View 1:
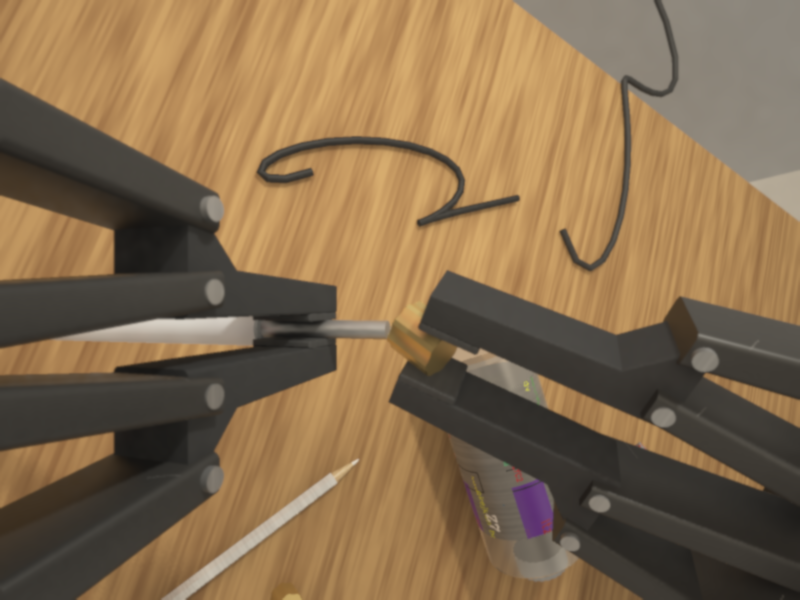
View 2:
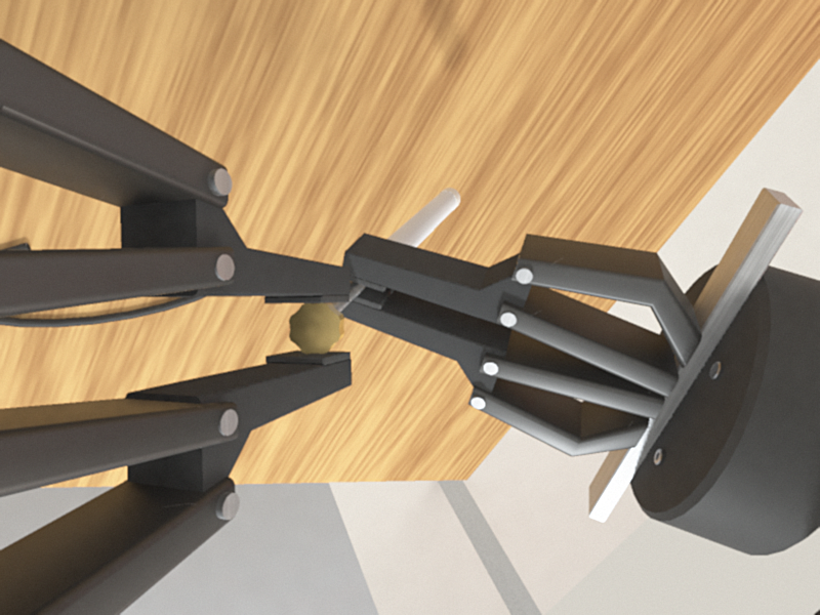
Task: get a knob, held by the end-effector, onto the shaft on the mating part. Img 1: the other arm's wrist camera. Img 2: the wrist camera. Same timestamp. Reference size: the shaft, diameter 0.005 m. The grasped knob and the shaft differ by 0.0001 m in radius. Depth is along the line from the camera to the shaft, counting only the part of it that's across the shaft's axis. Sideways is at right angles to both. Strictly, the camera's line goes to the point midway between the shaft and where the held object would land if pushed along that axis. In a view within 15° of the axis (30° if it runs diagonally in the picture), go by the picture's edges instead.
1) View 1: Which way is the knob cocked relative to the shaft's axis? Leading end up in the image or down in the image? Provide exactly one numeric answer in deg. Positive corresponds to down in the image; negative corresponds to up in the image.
-32
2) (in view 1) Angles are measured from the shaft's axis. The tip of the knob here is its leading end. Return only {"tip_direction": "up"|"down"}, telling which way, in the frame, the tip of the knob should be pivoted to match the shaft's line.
{"tip_direction": "down"}
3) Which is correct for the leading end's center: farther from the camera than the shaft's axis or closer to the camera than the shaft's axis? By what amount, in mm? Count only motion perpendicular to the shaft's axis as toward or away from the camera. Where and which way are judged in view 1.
closer, 0.9 mm
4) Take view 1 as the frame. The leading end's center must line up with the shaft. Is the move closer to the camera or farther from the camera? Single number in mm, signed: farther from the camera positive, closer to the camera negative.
0.9
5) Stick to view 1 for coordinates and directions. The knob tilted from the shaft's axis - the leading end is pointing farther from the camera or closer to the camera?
farther
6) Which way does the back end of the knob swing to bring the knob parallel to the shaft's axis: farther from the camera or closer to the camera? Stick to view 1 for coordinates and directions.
farther
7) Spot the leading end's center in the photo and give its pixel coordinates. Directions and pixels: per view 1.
[405, 323]
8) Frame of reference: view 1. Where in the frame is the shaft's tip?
[387, 330]
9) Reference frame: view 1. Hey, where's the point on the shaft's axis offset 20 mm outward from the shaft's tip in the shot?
[462, 331]
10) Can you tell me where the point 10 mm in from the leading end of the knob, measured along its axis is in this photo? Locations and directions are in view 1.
[434, 345]
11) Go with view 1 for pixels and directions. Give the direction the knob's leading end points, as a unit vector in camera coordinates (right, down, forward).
[-0.72, -0.52, 0.46]
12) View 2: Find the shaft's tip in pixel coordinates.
[327, 312]
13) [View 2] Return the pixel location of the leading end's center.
[321, 325]
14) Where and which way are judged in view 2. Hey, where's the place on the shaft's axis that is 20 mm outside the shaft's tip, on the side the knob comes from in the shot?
[291, 345]
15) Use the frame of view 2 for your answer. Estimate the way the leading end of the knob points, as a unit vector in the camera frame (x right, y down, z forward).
[-0.04, -0.02, 1.00]
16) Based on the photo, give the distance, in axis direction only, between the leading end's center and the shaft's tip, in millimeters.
5.1 mm
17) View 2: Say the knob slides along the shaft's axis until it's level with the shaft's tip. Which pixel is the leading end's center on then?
[329, 317]
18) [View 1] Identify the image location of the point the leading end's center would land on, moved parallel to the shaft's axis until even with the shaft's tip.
[386, 323]
